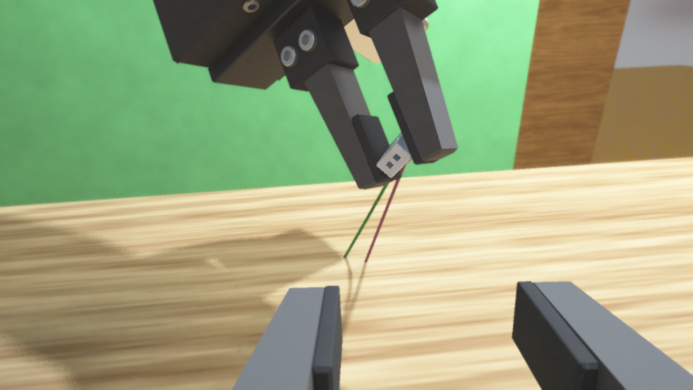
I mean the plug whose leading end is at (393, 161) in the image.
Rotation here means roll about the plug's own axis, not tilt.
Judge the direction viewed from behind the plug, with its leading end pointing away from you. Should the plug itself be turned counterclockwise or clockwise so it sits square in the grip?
counterclockwise
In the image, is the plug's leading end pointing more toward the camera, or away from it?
toward
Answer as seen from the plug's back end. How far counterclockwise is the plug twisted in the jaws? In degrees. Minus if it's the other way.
-17.8
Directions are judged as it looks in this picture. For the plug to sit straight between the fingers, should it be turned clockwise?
yes
